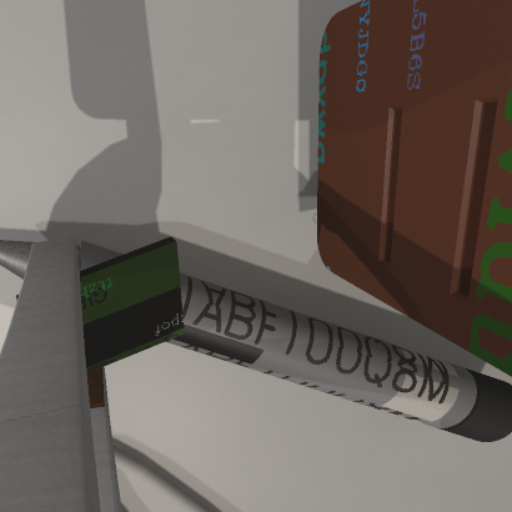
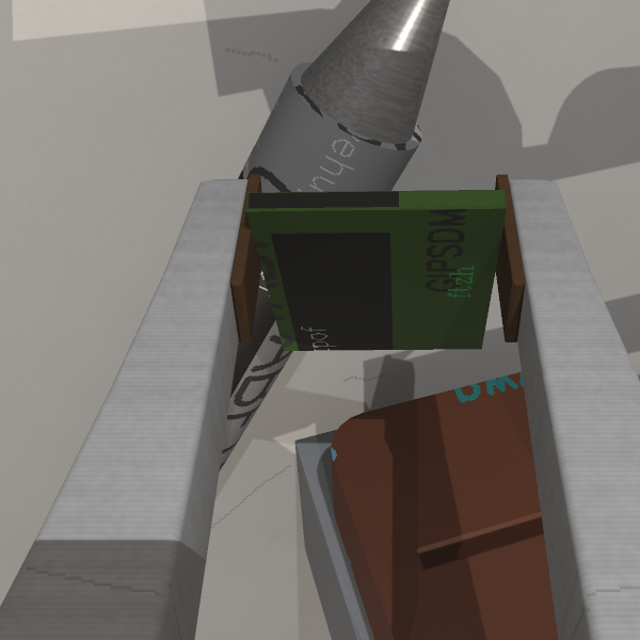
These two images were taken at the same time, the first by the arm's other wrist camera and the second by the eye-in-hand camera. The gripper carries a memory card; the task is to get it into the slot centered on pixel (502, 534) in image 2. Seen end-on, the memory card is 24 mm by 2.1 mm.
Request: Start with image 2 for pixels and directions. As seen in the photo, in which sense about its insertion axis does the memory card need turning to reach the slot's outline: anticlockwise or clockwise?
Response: anticlockwise
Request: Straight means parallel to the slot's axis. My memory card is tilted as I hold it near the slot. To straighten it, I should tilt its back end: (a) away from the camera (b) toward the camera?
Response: a
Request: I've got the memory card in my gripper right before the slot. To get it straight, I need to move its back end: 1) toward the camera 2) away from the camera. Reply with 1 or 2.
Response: 2
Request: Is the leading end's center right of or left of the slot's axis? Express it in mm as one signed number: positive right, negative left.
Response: -18
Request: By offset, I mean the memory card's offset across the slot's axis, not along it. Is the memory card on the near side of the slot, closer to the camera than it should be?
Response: No
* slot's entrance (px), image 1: x=389, y=190
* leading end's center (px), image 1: x=178, y=288
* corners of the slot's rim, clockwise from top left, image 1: x=390, y=110, x=400, y=109, x=388, y=264, x=380, y=260
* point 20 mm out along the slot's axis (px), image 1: x=265, y=213
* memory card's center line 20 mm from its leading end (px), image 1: x=89, y=323
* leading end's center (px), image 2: x=382, y=342
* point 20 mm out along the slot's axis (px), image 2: x=517, y=452
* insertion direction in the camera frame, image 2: [-0.01, 0.73, 0.69]
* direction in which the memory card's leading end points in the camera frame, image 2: [0.02, 0.49, 0.87]
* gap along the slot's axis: 34 mm
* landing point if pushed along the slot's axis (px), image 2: x=380, y=496
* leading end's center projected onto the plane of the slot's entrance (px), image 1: x=351, y=259
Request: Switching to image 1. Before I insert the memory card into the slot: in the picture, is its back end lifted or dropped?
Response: Dropped
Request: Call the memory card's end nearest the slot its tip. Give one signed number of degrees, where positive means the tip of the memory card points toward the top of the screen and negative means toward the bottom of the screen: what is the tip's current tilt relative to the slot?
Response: 11
